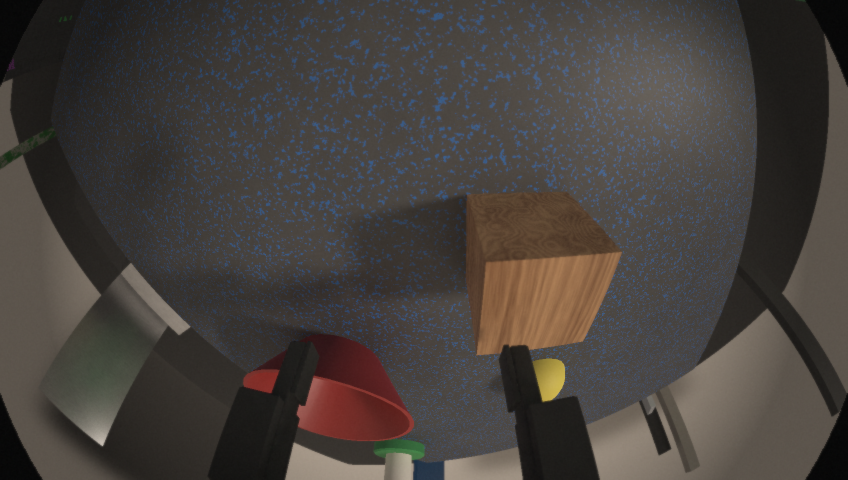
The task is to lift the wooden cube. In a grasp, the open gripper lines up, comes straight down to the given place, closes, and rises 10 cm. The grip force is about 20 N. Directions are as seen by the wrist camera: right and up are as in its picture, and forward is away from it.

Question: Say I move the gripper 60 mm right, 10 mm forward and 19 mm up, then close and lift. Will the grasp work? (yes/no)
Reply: yes
